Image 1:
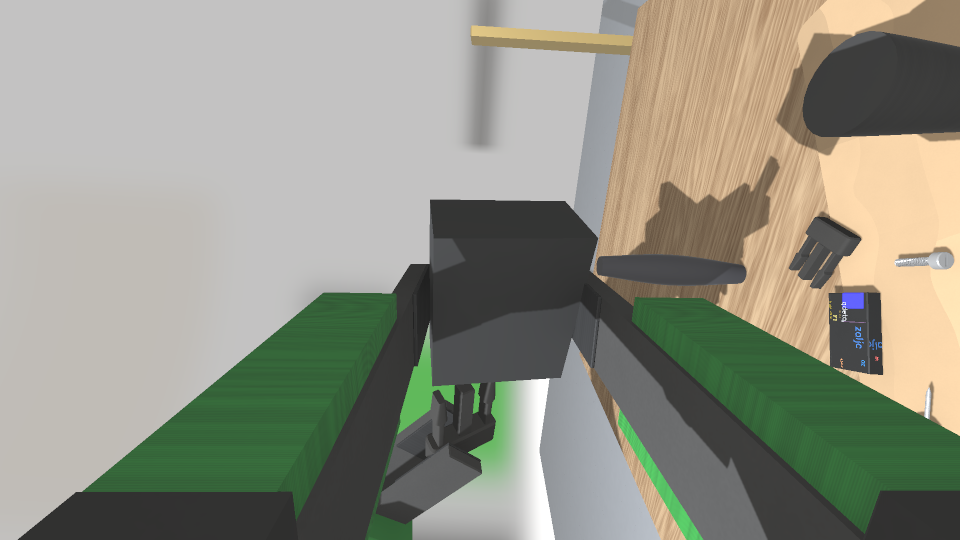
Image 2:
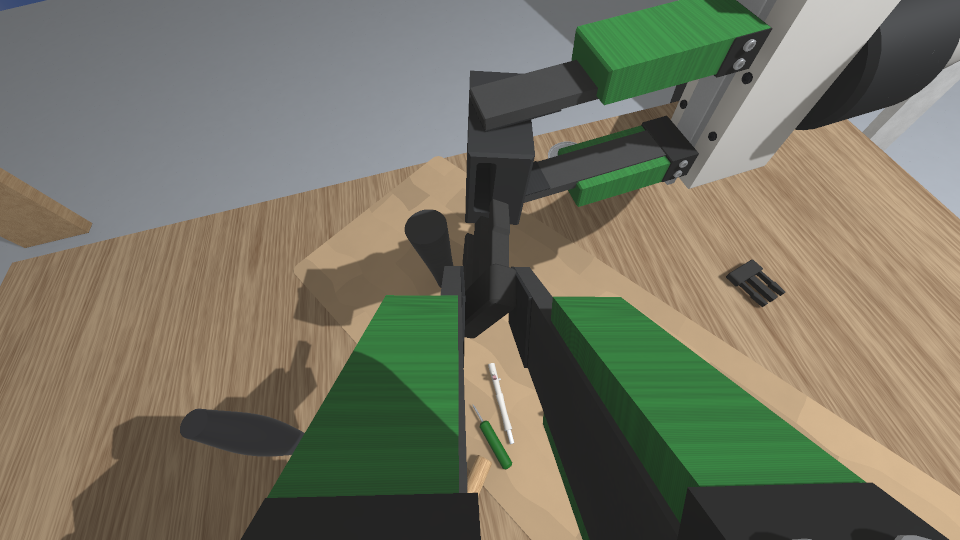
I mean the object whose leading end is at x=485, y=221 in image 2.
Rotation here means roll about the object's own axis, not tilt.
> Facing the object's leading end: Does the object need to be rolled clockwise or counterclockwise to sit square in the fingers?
Clockwise
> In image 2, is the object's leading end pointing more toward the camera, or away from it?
Away
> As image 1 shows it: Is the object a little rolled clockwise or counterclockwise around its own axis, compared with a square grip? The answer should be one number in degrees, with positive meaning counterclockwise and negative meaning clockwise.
22
